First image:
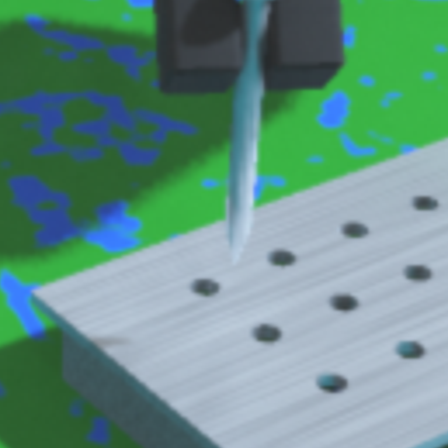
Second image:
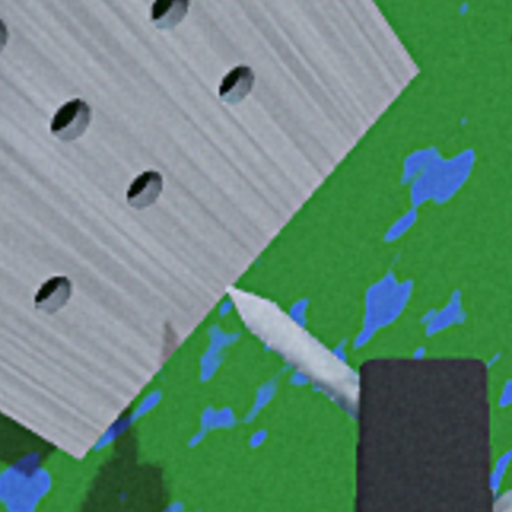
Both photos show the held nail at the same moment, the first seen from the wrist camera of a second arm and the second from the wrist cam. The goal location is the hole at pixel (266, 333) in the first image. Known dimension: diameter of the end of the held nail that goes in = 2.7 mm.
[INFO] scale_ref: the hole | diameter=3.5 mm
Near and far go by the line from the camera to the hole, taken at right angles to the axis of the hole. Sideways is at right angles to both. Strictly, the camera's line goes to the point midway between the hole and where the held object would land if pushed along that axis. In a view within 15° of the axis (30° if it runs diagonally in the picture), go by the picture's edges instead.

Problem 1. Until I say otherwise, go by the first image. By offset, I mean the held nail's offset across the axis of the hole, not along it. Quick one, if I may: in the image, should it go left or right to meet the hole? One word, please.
right
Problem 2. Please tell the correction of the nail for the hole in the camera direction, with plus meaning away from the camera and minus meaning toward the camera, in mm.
+1.3 mm
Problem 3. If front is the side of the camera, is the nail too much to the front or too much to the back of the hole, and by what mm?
Too much to the front, 1.3 mm.
